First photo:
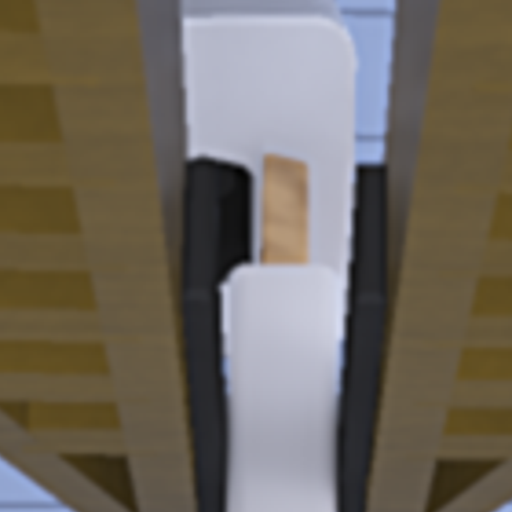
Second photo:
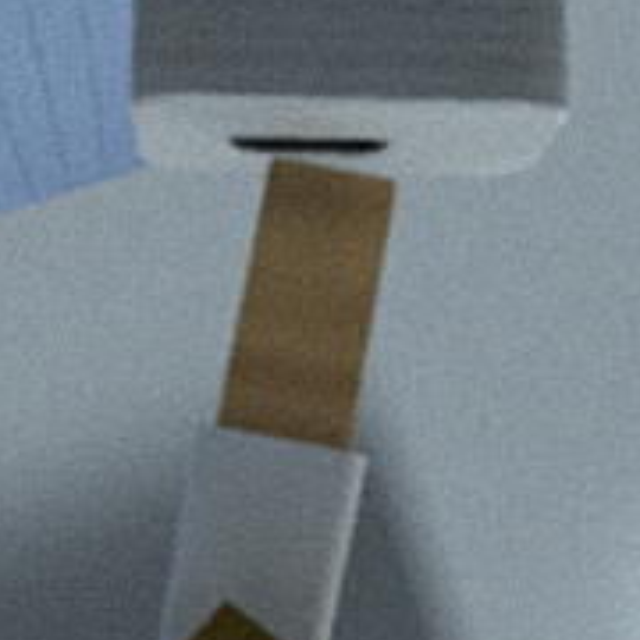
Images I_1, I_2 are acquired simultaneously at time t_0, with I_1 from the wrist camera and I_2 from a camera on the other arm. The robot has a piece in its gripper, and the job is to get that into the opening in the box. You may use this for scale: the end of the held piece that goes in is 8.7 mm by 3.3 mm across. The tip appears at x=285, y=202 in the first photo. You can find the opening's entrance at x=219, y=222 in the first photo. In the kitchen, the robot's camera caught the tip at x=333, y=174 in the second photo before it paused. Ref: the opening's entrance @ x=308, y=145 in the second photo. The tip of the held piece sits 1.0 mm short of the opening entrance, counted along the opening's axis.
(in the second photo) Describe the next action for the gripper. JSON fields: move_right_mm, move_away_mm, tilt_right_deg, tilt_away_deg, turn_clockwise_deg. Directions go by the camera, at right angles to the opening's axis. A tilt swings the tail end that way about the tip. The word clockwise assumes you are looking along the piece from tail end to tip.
{"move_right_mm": -1.7, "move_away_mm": -4.9, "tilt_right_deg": 10, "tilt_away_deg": 6, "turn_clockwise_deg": 0}
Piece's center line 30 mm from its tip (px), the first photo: x=282, y=430
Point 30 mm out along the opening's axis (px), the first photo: x=247, y=381
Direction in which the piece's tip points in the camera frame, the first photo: [-0.01, -0.59, 0.81]
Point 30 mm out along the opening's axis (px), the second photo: x=299, y=630
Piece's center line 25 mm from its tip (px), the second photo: x=259, y=554
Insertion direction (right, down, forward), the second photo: [0.01, -0.95, 0.30]
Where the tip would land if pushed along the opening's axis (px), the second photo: x=333, y=159
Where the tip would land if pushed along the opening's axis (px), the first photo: x=284, y=198
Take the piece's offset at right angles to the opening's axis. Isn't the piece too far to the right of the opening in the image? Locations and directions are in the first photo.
Yes
